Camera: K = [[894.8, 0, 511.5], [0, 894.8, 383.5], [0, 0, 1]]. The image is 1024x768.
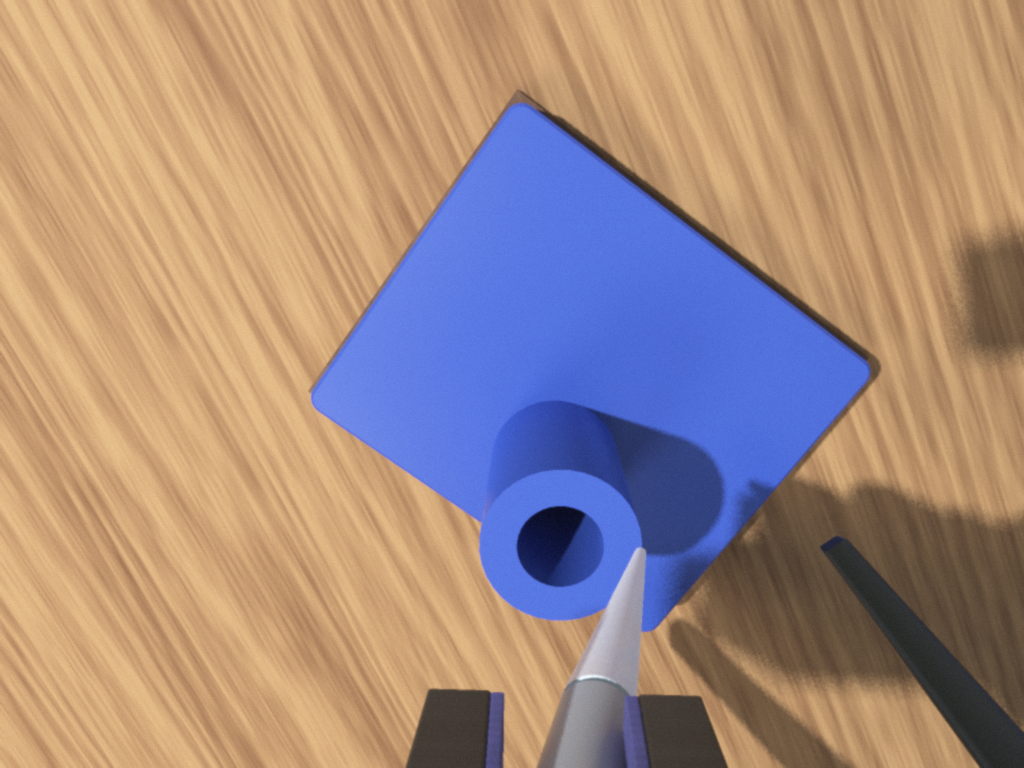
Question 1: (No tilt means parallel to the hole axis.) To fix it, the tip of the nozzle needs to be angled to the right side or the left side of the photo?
It needs to be angled to the left side.

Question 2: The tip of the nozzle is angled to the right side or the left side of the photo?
It is angled to the right side.

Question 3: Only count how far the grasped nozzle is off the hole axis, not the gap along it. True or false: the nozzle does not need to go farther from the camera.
False

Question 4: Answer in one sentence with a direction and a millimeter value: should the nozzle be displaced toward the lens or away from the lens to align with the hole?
It should be displaced 3.4 mm away from the lens.

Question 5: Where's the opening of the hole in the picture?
[560, 546]

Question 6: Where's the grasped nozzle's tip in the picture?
[640, 552]

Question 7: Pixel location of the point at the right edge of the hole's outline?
[603, 540]

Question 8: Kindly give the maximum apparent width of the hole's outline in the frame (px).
87

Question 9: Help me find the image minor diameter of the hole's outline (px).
81

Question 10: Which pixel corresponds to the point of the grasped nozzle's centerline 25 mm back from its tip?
[618, 633]

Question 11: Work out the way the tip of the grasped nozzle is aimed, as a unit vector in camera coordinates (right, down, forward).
[0.25, -0.25, 0.93]

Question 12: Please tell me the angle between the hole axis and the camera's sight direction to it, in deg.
24

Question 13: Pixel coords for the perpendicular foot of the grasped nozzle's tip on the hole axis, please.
[562, 584]

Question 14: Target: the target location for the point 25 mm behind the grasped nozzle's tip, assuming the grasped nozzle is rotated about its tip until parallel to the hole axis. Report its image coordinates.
[662, 632]

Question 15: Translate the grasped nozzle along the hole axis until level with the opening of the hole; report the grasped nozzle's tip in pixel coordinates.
[630, 517]

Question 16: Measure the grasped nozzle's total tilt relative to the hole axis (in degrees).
13
